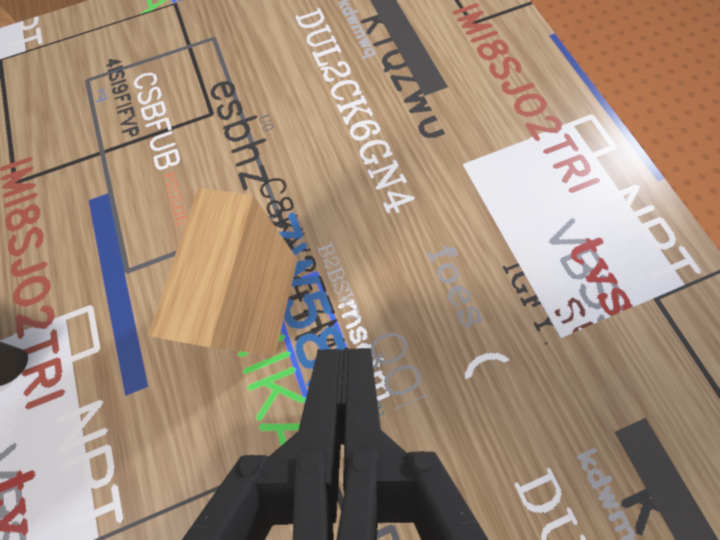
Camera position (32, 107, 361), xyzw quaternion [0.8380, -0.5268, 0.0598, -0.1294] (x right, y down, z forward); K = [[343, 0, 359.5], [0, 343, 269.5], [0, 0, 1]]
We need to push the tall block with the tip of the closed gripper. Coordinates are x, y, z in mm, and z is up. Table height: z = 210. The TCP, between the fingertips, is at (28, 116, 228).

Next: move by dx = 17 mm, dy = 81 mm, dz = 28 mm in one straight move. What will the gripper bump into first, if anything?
The tall block
